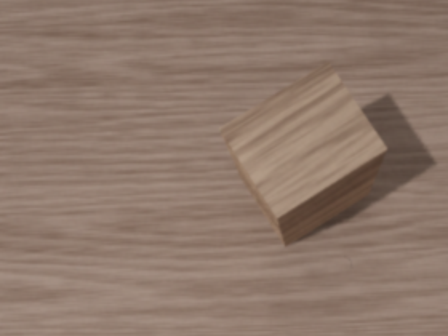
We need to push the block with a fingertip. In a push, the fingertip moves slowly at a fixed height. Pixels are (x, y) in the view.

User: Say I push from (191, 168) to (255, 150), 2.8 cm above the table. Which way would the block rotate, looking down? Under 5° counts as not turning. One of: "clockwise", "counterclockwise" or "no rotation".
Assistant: clockwise
